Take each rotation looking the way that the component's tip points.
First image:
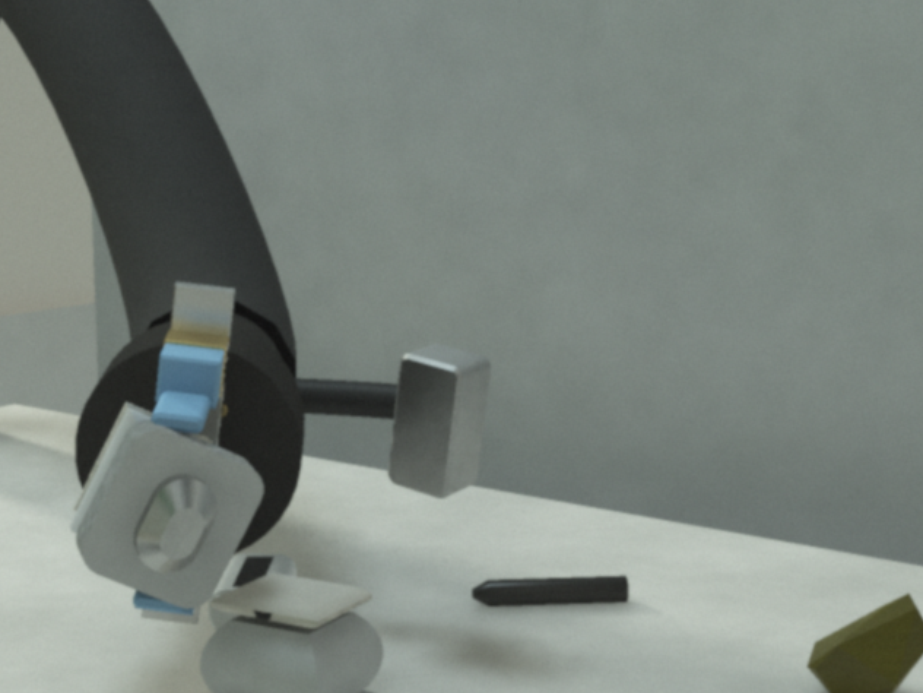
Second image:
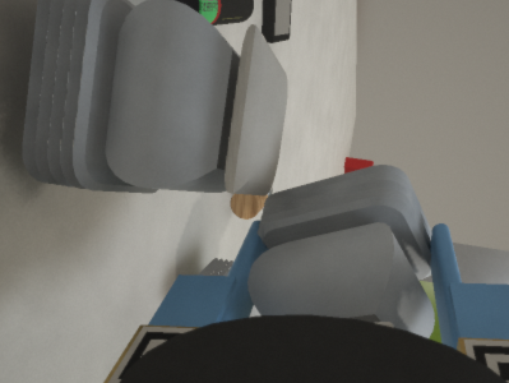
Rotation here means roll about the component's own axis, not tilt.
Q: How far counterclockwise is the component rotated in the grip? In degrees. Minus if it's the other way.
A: 21
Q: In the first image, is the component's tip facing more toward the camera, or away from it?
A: toward
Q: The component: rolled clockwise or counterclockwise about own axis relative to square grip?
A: counterclockwise
